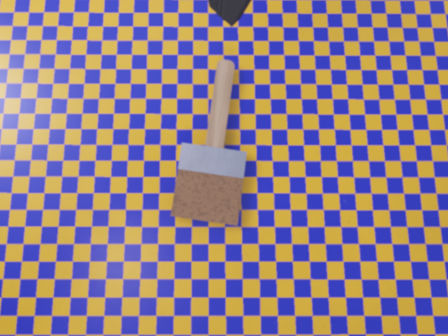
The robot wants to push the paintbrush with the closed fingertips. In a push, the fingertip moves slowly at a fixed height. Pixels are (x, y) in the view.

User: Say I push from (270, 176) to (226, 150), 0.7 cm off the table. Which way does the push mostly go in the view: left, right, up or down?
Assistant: left

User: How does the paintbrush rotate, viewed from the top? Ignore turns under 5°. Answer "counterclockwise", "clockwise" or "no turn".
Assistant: counterclockwise
